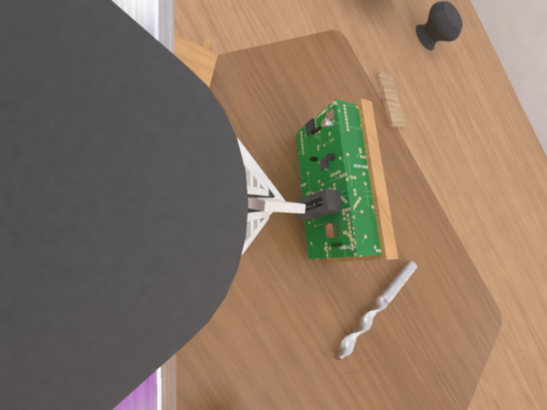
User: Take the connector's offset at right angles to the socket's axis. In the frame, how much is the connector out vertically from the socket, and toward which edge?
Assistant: 2 mm, toward the bottom edge
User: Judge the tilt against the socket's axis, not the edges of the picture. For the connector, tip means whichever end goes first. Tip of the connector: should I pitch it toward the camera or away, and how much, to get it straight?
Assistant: Toward, 3.3°
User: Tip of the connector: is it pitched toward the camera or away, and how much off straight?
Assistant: Away, 3.3°
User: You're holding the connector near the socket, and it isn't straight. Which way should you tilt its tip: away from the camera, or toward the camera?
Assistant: toward
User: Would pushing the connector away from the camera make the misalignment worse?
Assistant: No
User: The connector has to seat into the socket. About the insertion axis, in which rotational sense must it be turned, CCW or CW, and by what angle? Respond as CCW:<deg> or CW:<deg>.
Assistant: CCW:17.8
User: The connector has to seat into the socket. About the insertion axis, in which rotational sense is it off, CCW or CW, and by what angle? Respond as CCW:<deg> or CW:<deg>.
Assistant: CW:17.8
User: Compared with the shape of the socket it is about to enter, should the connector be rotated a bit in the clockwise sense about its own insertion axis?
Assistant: No
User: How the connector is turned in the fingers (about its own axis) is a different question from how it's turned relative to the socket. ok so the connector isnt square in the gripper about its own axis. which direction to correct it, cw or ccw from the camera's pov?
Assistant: ccw
